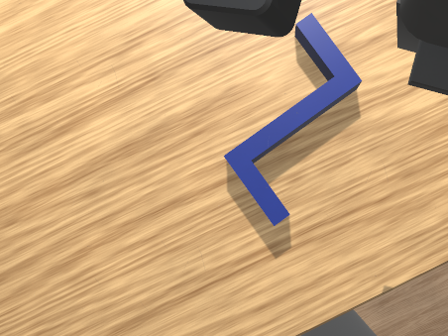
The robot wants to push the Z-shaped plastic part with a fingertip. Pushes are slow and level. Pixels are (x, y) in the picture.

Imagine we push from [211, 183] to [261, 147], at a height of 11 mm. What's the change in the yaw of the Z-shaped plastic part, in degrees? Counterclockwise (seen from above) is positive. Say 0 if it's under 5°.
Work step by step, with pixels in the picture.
In the picture, it goes mostly right.
The center of mass is at [292, 121].
The push's line passes through the center of mass.
Pushing right, through the center of mass, slides it with almost no turn.
Answer: 0
